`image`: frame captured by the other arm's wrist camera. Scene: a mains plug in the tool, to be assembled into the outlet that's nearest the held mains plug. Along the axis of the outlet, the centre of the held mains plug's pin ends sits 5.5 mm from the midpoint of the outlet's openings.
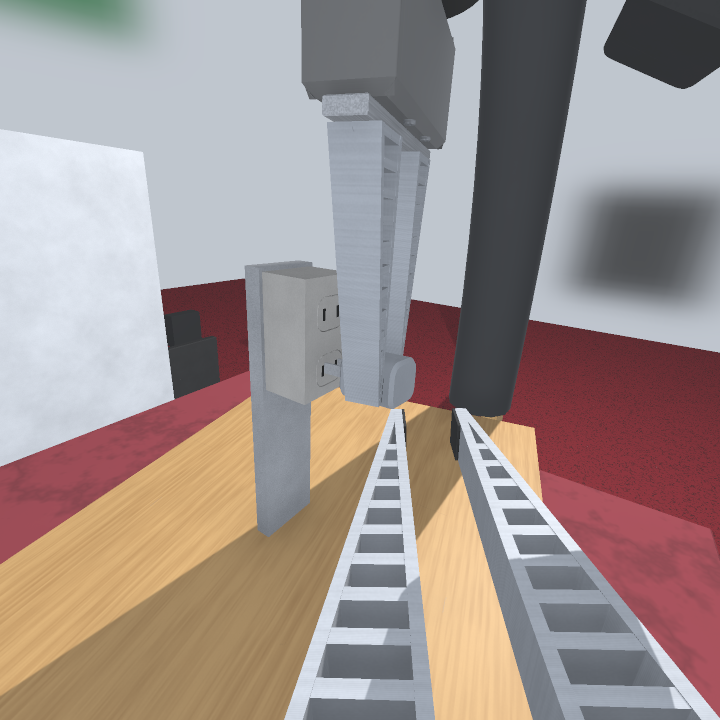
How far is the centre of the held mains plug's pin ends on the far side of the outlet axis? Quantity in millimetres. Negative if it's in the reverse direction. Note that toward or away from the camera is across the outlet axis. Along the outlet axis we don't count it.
-7
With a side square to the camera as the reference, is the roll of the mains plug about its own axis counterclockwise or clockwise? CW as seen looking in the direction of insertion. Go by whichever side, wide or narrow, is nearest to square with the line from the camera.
Counterclockwise
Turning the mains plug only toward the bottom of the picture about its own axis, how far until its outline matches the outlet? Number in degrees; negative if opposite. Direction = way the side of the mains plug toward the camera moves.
5
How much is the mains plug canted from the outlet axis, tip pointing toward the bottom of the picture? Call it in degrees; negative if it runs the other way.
3
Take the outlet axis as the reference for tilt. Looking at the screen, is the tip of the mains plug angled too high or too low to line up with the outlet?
Too low
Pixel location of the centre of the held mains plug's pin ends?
(331, 365)
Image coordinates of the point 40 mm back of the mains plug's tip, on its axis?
(390, 379)
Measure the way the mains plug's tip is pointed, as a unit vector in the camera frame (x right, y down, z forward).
[-0.83, -0.19, 0.52]
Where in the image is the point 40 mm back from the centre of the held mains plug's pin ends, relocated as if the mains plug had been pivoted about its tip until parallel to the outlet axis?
(389, 383)
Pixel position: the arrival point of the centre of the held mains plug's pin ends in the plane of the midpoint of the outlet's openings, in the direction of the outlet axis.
(323, 363)
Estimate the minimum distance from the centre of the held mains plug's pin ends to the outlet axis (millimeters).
7 mm
